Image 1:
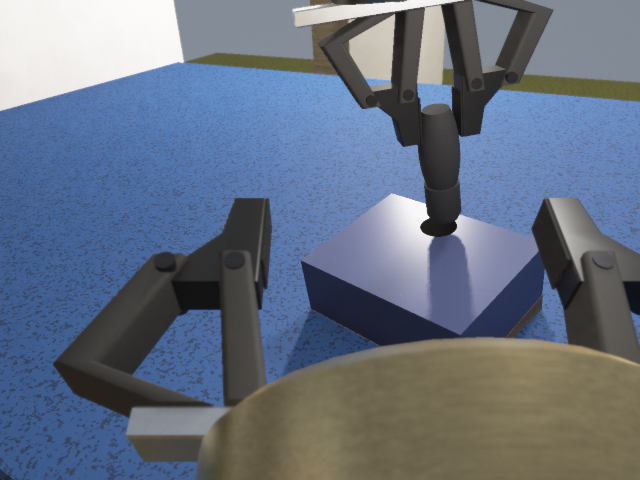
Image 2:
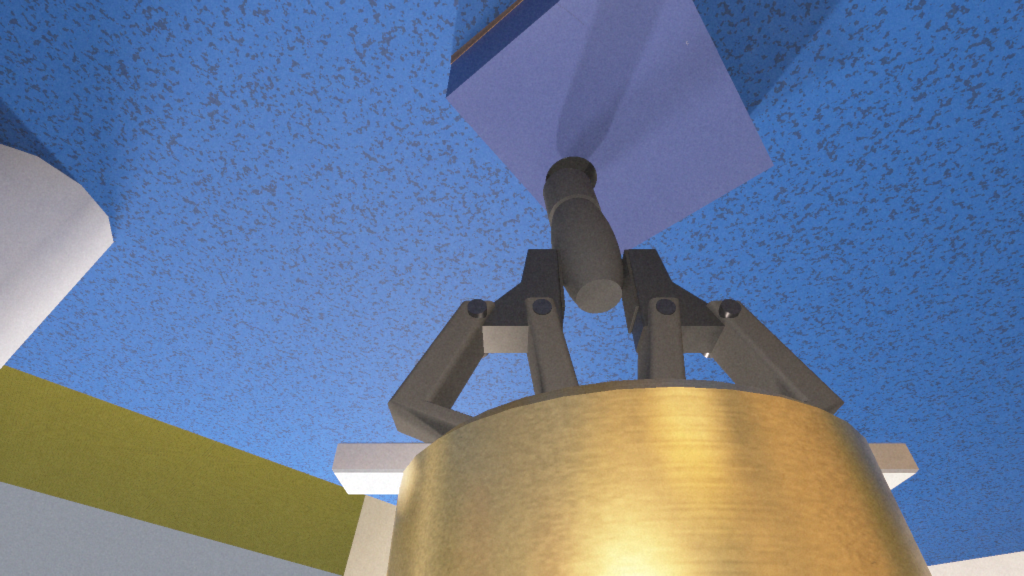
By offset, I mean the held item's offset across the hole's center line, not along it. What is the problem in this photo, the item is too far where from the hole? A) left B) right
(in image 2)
A
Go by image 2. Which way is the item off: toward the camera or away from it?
Toward the camera, 2.0 mm.
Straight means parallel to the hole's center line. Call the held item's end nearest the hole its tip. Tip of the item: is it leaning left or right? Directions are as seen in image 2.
Left.
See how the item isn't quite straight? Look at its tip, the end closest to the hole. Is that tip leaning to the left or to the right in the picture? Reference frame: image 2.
Left
